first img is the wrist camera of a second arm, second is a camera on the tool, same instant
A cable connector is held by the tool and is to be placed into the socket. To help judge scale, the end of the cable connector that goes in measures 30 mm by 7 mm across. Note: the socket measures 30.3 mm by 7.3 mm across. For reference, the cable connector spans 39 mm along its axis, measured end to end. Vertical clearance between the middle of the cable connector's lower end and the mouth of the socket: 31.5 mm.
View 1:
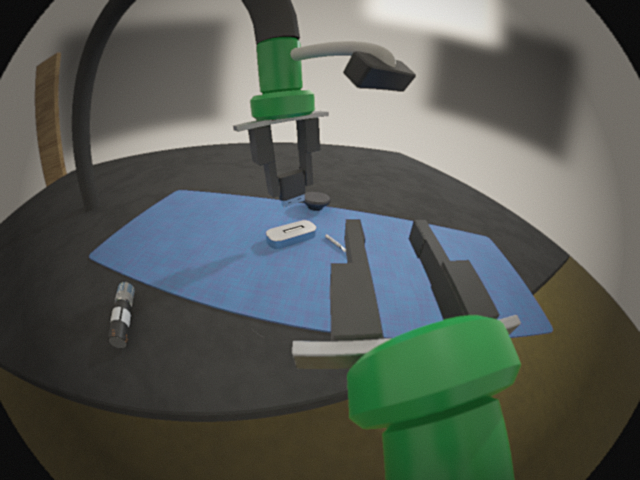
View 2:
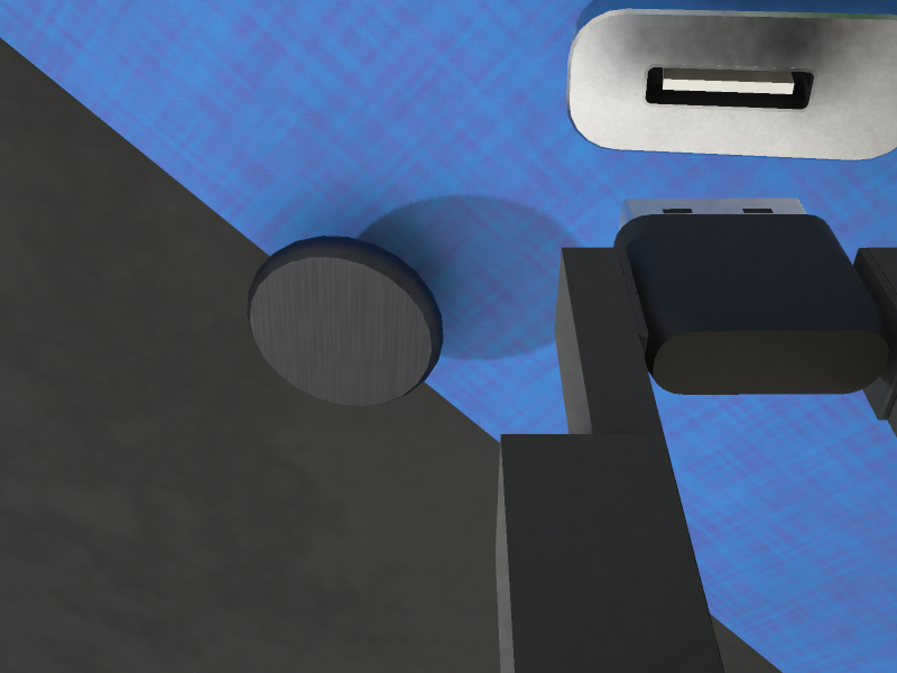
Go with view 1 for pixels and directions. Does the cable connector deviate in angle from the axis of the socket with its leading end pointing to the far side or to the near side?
Far side
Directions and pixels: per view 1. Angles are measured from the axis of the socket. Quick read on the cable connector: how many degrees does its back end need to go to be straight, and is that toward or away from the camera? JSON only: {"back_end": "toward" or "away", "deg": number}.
{"back_end": "away", "deg": 4.9}
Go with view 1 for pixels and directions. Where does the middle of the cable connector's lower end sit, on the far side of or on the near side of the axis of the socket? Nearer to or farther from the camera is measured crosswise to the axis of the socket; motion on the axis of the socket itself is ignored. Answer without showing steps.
Far side
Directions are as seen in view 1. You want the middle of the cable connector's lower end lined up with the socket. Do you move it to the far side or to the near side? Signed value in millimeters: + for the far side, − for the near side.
-10.1
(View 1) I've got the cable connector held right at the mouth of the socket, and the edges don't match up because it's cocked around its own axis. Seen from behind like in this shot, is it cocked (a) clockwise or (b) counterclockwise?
a
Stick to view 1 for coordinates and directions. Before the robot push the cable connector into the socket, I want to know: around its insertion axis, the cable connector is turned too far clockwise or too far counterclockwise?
Too far clockwise
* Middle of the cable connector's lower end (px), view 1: x=293, y=202
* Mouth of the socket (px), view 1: x=293, y=228
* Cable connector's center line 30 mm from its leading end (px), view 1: x=290, y=180
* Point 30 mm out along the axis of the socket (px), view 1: x=295, y=207
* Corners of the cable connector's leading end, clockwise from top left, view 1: x=281, y=205, x=302, y=198, x=305, y=200, x=284, y=207
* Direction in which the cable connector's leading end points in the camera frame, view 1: [0.04, 0.78, 0.62]
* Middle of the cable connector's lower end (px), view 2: x=708, y=215
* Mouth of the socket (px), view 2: x=727, y=88
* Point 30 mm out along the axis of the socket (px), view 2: x=738, y=161
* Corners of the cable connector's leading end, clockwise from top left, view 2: x=622, y=197, x=800, y=197, x=791, y=233, x=617, y=233
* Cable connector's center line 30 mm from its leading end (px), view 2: x=752, y=322
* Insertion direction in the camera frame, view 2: [0.17, -0.61, 0.77]
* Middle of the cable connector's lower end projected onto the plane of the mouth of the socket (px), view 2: x=701, y=134
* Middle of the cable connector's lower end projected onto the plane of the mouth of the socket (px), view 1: x=292, y=224
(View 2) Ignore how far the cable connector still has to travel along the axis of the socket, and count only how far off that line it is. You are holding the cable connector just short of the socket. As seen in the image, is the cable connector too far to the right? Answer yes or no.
No
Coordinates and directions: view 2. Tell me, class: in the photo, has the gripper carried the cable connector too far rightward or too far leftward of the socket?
It has carried it too far leftward.
